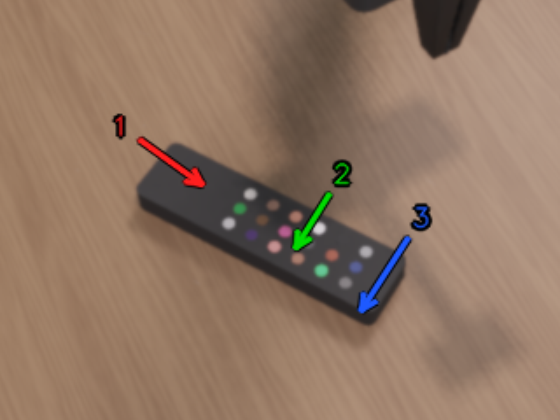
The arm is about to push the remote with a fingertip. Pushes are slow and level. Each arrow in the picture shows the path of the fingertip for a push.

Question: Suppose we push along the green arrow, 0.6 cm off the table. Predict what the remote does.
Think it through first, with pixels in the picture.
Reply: The push goes from [329, 194] to [296, 247].
In the picture, it goes mostly down.
The center of mass is at [268, 230].
The push's line passes right of the center of mass.
Pushing down, right of the center of mass, turns it clockwise.
Answer: It slides, and turns clockwise by about 20° (seen from above).
